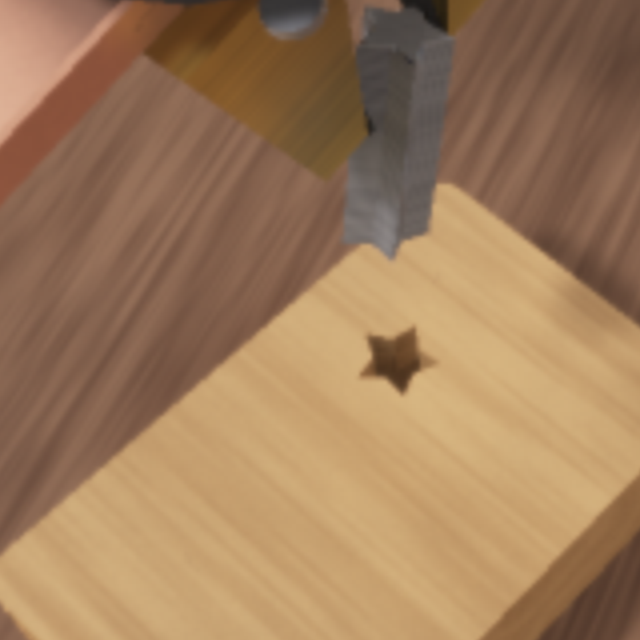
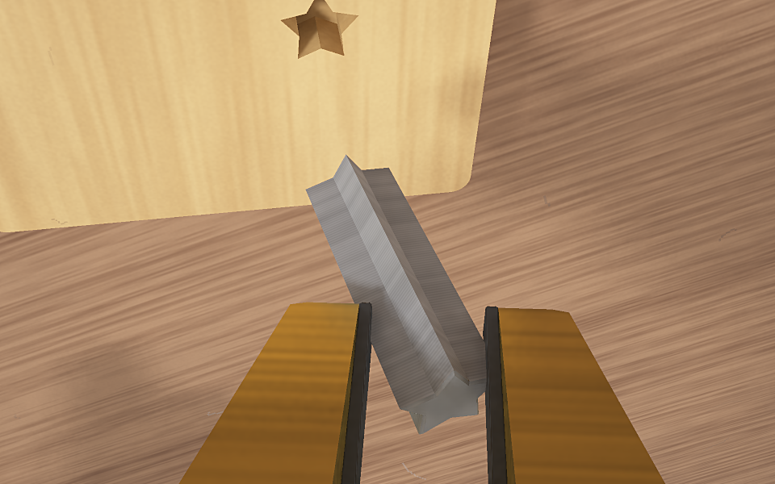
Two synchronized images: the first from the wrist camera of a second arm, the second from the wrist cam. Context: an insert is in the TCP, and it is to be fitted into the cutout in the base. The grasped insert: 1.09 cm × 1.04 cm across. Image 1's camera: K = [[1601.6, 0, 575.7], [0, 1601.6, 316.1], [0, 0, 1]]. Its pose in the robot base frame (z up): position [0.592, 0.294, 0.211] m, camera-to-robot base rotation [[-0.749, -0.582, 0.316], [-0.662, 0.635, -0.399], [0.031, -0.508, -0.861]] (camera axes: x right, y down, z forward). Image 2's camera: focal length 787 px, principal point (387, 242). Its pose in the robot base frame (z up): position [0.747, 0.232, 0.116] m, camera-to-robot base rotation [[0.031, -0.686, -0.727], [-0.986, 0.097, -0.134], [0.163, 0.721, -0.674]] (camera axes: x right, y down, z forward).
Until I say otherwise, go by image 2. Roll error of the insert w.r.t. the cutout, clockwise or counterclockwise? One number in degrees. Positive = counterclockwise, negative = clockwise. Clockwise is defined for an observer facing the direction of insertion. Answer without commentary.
+3
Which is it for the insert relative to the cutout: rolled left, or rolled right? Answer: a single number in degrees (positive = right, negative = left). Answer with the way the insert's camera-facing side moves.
-3
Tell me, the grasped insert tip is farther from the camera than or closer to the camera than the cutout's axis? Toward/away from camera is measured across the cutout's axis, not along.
farther
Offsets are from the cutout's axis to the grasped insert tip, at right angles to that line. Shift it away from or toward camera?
Toward
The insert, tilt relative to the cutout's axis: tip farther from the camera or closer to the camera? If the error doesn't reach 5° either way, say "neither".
neither
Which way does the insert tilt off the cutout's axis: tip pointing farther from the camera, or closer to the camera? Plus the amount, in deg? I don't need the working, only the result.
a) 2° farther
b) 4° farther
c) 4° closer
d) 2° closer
d
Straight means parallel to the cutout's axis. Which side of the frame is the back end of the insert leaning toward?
Right
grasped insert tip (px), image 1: (382, 229)
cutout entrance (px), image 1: (396, 359)
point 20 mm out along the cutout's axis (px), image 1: (386, 286)
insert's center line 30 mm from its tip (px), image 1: (401, 50)
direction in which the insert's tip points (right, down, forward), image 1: [-0.16, 0.61, 0.77]
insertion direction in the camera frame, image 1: [-0.03, 0.51, 0.86]
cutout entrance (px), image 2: (320, 29)
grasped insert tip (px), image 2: (347, 187)
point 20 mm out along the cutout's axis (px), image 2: (335, 107)
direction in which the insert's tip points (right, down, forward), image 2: [-0.35, -0.69, 0.63]
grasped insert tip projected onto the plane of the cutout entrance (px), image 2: (318, 35)
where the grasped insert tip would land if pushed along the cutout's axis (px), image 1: (400, 365)
